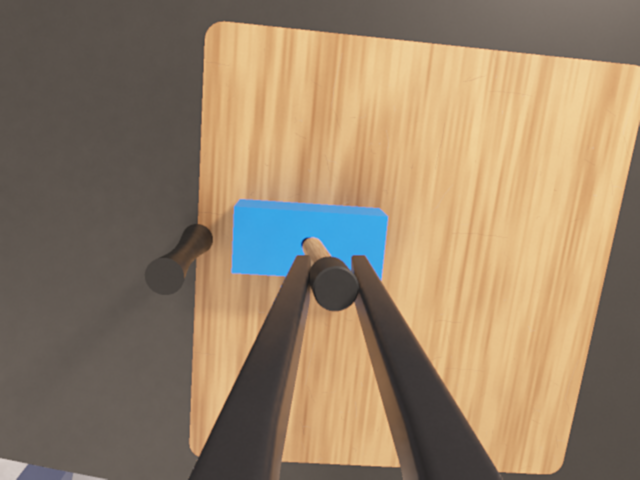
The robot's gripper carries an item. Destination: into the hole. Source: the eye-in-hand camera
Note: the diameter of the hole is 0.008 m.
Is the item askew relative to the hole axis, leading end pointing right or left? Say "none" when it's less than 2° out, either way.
left
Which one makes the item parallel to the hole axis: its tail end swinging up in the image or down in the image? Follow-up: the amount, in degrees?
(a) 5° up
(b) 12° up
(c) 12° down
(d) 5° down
d
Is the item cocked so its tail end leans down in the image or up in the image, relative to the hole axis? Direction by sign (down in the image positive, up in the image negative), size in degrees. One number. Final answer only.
-5
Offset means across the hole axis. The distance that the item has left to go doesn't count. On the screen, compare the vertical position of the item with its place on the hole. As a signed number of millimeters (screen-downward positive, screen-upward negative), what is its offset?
-16.0 mm
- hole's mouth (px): (308, 244)
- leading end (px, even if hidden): (312, 247)
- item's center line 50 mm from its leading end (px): (327, 273)
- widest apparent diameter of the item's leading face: 15 px
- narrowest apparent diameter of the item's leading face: 15 px
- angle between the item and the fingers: 11°
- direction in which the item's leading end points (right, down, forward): [-0.10, -0.13, 0.99]
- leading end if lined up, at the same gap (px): (313, 286)
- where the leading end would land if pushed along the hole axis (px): (307, 215)
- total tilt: 6°
